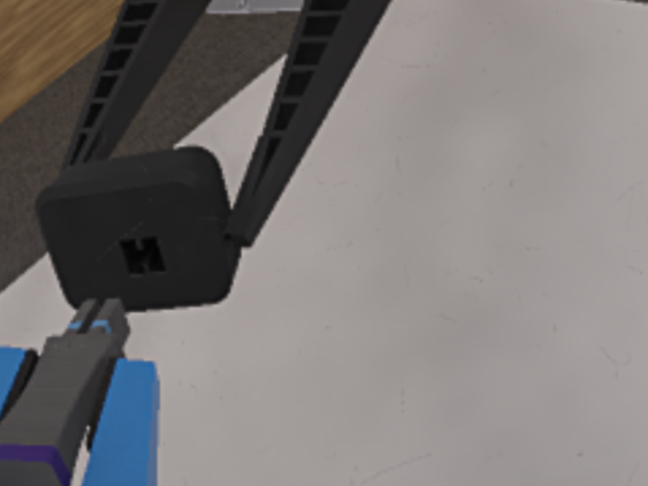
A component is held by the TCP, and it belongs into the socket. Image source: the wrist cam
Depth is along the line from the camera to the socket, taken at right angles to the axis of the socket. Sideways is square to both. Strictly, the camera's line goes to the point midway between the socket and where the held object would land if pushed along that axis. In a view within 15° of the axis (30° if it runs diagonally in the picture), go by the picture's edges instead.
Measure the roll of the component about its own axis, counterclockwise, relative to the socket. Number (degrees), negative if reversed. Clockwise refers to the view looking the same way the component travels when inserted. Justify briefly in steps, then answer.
Across its tip, its midline runs from [90, 316] to [126, 313]
Matched to the socket, that would run from [90, 316] to [126, 313]
So it's rolled about 0°
Answer: 0
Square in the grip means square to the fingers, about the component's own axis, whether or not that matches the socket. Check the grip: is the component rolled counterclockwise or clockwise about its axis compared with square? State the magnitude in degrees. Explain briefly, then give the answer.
Across its tip, its midline runs from [90, 316] to [126, 313]
Square in the fingers, that would run from [89, 313] to [127, 317]
So it's rolled about 12° counterclockwise
Answer: counterclockwise, 12°
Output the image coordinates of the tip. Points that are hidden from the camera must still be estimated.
[108, 315]
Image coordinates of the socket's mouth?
[142, 256]
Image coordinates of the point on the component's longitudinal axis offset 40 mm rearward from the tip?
[21, 470]
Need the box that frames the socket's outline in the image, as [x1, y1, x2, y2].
[120, 237, 164, 274]
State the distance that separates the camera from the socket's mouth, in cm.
14.1 cm
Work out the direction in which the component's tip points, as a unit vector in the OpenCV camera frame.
[0.08, -0.27, 0.96]
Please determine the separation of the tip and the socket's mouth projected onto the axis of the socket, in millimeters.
23.0 mm
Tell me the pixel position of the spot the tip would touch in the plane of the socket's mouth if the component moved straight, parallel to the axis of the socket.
[142, 256]
